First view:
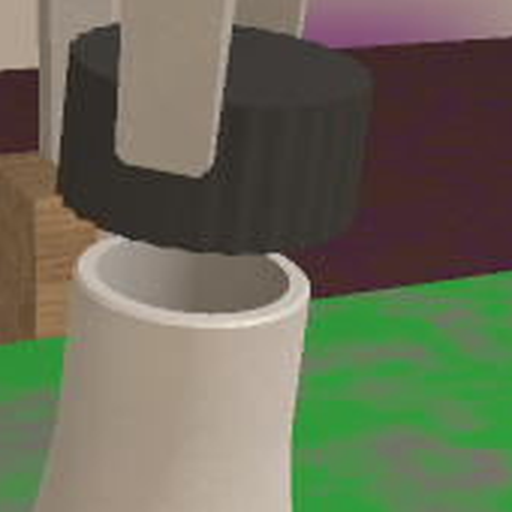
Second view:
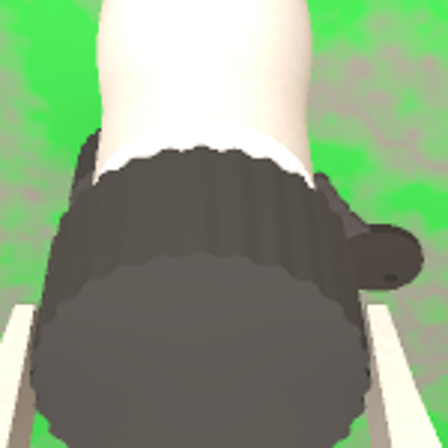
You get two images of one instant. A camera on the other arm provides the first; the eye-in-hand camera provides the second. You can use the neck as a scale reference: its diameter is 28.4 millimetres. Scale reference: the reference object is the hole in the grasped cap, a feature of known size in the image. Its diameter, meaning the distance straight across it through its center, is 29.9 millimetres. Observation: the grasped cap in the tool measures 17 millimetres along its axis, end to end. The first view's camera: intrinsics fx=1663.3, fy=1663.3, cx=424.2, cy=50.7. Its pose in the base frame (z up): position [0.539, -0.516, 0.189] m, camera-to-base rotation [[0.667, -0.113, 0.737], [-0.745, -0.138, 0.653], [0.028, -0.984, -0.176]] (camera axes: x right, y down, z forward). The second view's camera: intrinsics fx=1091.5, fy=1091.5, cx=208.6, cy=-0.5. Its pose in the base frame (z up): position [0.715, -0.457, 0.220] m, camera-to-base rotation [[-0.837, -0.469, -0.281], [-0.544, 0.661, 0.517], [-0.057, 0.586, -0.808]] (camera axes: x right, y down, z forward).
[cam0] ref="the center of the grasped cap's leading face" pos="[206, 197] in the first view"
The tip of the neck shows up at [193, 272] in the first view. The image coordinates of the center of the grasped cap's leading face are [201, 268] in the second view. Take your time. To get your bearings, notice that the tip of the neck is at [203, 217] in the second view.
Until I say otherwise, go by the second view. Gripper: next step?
It's lined up and straight, so guide it straight on.
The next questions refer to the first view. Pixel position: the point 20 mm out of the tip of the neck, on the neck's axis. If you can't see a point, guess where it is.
[212, 114]
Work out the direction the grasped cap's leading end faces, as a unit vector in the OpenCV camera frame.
[-0.14, 0.96, 0.25]
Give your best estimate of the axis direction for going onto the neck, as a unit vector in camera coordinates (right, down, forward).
[-0.14, 0.96, 0.25]
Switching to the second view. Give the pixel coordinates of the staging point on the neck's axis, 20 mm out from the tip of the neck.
[202, 338]
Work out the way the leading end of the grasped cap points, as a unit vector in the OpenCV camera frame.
[0.00, -0.48, 0.88]
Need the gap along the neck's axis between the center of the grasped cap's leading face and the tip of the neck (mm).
9.6 mm
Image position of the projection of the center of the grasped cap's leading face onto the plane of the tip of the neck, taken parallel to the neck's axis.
[201, 214]
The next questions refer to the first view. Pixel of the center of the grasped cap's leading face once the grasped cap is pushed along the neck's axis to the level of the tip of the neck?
[197, 272]
